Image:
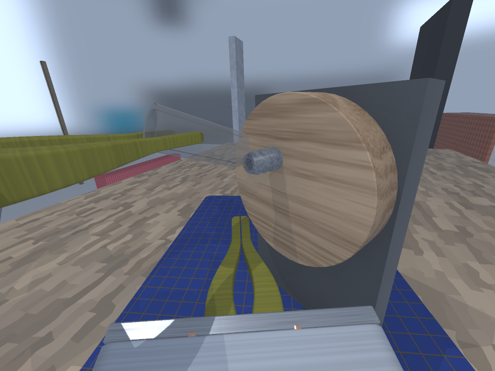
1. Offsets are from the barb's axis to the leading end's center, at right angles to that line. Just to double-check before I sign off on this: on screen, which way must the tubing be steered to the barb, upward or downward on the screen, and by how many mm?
Downward, 8 mm

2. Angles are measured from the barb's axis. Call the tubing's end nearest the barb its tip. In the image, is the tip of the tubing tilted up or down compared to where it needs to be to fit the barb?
down

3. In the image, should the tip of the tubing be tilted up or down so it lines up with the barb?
up

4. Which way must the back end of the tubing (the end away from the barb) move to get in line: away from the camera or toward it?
Away from the camera

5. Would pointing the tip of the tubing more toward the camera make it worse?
No

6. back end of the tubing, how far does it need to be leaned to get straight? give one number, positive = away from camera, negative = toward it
+6°
